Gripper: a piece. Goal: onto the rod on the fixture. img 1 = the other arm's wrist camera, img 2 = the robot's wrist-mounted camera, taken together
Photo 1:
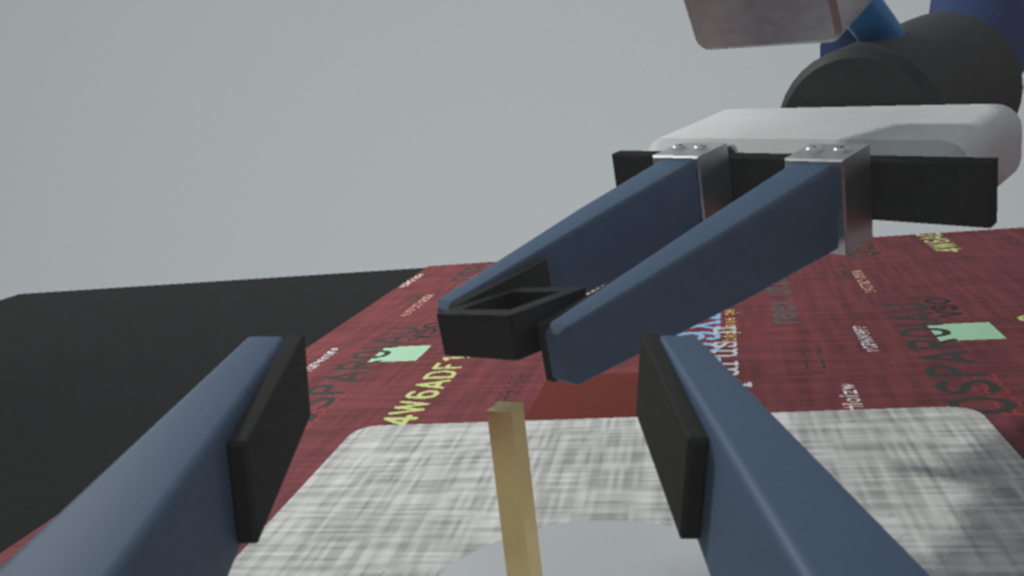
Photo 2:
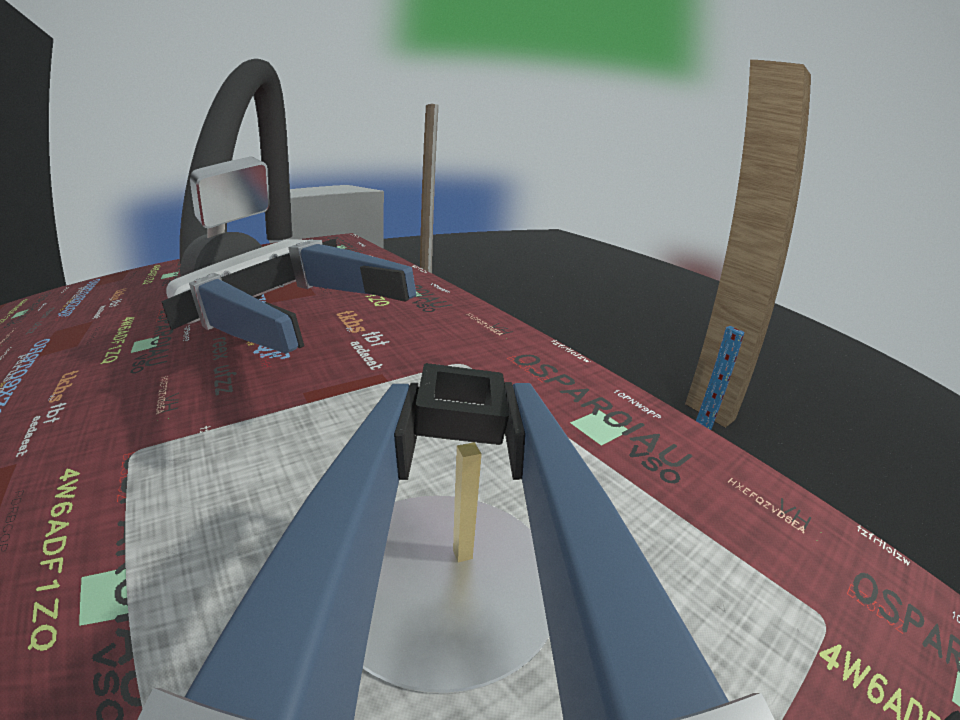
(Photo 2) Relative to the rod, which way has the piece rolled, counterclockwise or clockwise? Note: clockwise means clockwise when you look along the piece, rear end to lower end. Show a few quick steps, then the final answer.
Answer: Across its lower end, its midline runs from [417, 410] to [500, 420]
Matched to the rod, that would run from [418, 419] to [496, 412]
So it's rolled about 20° clockwise
Answer: clockwise
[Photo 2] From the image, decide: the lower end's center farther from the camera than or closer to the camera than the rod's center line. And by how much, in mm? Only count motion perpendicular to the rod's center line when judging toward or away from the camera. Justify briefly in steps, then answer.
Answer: Photo 2: lower end at [458, 416], rod at [469, 449]
Photo 1: lower end at [518, 342], rod at [504, 406]
Let g be the gap along the axis, d the offset away from photo 2's camera, and s the offset to the right in photo 2
s ≈ -3.6 mm
In photo 2 it looks 9.6 mm out along the axis: 0.78 g + 0.63 d + 0.01 s = 9.6
In photo 1 it looks 13.8 mm out along the axis: 0.94 g - 0.22 d + 0.26 s = 13.8
Solving: g = 14.9 mm, d = -3.2 mm
Answer: 3.2 mm closer
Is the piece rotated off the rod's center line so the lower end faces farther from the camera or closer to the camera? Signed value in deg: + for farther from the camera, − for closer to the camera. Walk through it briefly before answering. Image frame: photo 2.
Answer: If it were straight, the piece would be seen about 55° from end-on
It's seen about 56° from end-on
Its rear end leans 56 - 55 = 1° farther from the camera, so its lower end points closer to the camera
Answer: -1
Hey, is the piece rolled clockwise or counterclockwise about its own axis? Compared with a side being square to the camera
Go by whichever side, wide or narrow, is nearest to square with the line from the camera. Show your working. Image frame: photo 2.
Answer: Across its lower end, its midline runs from [417, 410] to [500, 420]
Square to the camera, that would run from [417, 409] to [500, 422]
So it's rolled about 4° counterclockwise
Answer: counterclockwise
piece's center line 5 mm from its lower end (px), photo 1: [514, 320]
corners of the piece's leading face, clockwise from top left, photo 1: [442, 355], [519, 326], [594, 328], [517, 361]
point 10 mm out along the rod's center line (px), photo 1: [499, 365]
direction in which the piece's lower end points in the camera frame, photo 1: [0.18, 0.97, 0.16]
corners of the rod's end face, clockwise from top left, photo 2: [456, 445], [474, 442], [481, 453], [462, 457]
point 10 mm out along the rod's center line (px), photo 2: [470, 424]
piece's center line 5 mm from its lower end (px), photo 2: [461, 401]
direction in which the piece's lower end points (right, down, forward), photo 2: [-0.15, 0.89, 0.44]
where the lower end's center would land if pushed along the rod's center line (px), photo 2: [457, 455]
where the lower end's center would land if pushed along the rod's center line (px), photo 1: [525, 405]
